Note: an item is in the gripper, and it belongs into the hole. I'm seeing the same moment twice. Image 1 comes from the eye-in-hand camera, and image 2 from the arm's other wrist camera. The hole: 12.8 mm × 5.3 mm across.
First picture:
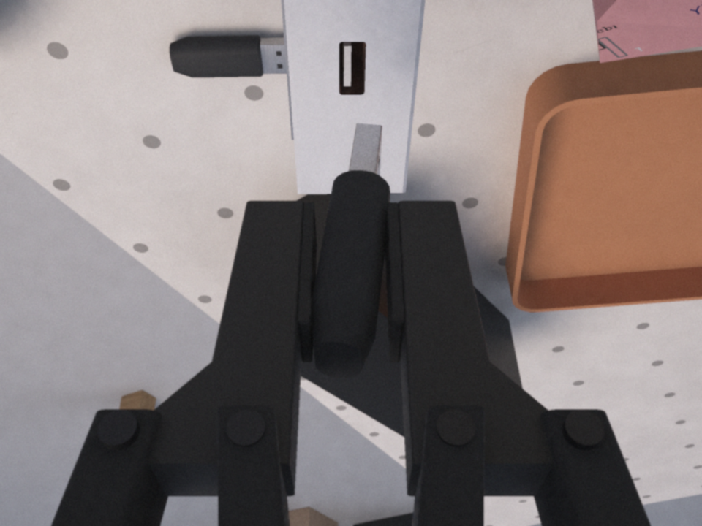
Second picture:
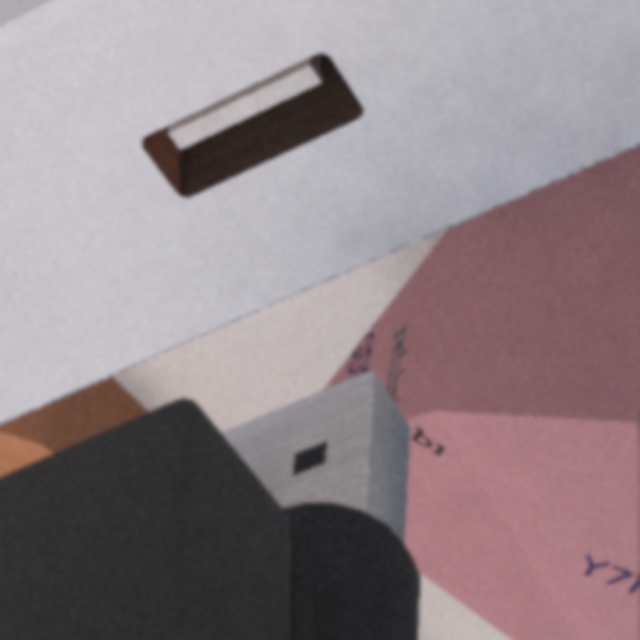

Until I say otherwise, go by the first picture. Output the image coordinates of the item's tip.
(368, 148)
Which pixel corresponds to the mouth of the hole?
(352, 69)
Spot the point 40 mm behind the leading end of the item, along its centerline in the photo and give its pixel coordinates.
(340, 343)
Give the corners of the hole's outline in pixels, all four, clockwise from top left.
(338, 41), (366, 41), (364, 94), (339, 95)
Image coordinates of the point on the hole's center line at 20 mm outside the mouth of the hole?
(355, 137)
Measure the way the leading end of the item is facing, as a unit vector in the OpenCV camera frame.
[0.12, -0.79, 0.60]
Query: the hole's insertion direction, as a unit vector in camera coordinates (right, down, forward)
[-0.03, -0.79, 0.61]
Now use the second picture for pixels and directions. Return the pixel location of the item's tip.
(293, 438)
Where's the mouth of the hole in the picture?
(251, 127)
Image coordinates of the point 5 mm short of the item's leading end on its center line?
(287, 498)
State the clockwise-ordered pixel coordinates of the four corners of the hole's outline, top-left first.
(136, 140), (325, 49), (368, 114), (182, 201)
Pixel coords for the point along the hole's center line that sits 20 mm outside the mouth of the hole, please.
(255, 363)
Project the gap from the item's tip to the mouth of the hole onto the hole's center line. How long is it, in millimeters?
24.3 mm
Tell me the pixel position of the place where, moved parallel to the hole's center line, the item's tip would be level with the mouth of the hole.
(286, 146)
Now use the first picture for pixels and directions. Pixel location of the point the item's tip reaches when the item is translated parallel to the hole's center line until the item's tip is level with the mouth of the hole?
(363, 64)
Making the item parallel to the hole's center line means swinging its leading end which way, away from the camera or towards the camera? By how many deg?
0°
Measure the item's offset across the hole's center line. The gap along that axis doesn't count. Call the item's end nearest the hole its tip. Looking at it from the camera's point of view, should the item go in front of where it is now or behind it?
behind
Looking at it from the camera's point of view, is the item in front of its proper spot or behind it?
front
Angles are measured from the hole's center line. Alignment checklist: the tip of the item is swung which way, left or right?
right
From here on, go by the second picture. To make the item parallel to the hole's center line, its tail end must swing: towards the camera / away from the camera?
Away
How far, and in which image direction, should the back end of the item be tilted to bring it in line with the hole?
5° to the right
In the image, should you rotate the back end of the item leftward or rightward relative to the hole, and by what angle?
Rightward, 5°
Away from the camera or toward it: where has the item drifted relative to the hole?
Away from it
